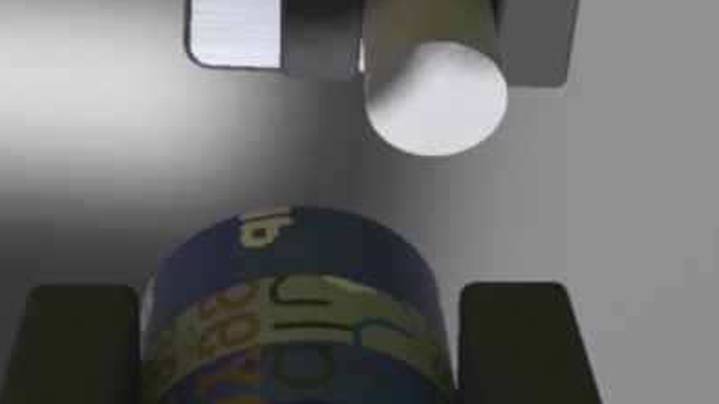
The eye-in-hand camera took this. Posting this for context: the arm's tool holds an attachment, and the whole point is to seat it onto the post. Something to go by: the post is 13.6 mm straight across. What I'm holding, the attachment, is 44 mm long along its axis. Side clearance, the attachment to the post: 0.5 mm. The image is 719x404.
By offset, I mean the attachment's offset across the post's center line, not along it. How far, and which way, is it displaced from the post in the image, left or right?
14 mm left
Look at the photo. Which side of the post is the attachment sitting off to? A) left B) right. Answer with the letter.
A
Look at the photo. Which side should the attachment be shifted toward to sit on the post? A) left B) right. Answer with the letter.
B
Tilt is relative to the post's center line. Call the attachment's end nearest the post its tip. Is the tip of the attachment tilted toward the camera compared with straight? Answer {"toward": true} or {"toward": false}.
{"toward": true}
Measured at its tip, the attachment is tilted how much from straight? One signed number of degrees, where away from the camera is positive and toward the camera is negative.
-2°
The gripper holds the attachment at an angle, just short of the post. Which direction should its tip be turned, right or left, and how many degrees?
Right, 2 degrees
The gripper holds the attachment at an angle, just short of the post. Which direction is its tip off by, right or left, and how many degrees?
Left, 2 degrees
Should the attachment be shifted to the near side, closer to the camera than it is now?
No
